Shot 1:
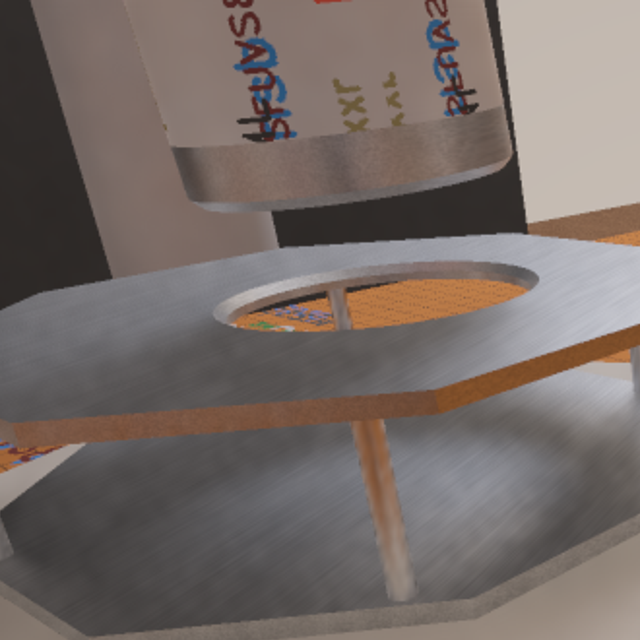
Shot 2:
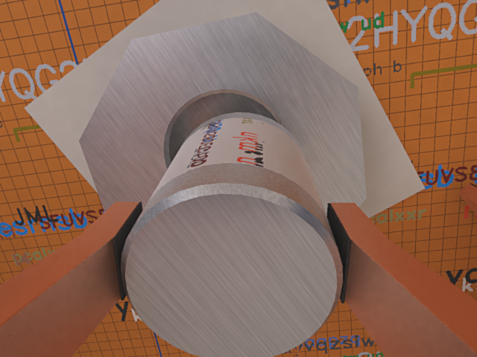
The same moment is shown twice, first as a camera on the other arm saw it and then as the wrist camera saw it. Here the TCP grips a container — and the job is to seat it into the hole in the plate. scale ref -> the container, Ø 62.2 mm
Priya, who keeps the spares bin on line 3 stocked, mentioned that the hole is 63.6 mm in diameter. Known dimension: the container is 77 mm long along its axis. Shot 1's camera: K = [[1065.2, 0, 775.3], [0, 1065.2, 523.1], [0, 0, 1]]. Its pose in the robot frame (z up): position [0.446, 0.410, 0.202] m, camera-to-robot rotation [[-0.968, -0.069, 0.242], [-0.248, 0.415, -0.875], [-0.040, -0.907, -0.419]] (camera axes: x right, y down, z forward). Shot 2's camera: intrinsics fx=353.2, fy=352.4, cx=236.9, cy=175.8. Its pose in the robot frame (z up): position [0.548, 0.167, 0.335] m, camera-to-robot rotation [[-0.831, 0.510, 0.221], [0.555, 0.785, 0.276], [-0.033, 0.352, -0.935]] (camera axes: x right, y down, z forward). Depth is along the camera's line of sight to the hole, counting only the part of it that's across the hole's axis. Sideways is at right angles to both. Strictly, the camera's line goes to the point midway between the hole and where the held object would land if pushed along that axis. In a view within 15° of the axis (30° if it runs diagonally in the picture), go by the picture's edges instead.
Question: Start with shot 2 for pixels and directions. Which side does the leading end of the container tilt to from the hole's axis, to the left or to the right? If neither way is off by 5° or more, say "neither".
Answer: neither

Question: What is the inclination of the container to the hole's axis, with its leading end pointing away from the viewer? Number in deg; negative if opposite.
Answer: -3

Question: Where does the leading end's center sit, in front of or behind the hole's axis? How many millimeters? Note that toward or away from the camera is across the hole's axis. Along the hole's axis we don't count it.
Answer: Behind, 2.6 mm
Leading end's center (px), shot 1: x=359, y=183
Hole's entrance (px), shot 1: x=382, y=291
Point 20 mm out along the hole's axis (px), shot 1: x=364, y=196
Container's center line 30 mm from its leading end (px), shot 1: x=317, y=19
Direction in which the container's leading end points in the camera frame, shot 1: [0.09, 0.89, 0.44]
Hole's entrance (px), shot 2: x=226, y=153
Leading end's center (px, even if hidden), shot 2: x=241, y=175
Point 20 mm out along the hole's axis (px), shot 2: x=223, y=165
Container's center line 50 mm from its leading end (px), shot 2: x=235, y=233
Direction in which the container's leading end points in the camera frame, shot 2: [0.05, -0.40, 0.91]
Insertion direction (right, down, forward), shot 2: [0.03, -0.35, 0.94]
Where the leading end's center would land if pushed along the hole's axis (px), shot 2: x=242, y=160
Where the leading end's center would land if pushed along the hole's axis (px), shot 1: x=382, y=300

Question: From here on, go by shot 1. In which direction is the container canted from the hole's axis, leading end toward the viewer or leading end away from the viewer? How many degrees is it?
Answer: 0°
